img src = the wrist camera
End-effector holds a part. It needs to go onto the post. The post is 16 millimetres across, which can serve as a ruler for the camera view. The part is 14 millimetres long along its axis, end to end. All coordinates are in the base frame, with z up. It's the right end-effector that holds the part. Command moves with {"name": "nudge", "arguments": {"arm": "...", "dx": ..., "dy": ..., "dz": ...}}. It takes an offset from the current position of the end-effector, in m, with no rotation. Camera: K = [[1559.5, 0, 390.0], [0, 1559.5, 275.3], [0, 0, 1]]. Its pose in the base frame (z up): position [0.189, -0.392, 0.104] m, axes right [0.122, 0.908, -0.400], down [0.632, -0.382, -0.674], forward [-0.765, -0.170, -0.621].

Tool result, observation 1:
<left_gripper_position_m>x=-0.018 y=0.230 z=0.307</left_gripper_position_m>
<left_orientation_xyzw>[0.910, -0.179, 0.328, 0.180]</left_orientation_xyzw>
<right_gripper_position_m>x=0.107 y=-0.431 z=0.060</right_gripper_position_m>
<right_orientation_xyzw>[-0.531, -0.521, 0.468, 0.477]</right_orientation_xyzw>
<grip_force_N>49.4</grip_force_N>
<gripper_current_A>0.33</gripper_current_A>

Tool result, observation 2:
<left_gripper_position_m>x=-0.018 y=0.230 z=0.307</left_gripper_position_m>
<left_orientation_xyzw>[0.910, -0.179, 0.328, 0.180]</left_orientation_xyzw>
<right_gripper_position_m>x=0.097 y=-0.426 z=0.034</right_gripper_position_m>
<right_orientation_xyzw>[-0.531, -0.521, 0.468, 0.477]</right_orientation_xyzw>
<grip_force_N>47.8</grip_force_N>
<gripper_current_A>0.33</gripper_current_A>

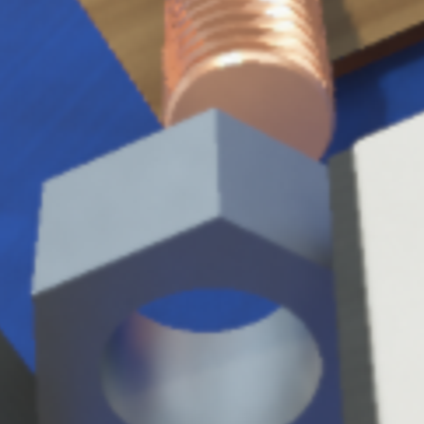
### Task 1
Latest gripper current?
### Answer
0.33 A

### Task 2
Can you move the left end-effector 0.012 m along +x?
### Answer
{"name": "nudge", "arguments": {"arm": "left", "dx": 0.012, "dy": 0.000, "dz": 0.000}}

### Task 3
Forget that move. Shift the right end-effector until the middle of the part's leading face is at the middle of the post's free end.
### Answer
{"name": "nudge", "arguments": {"arm": "right", "dx": -0.018, "dy": 0.004, "dz": -0.002}}

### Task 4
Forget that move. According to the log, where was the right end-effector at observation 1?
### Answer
x=0.107 y=-0.431 z=0.060
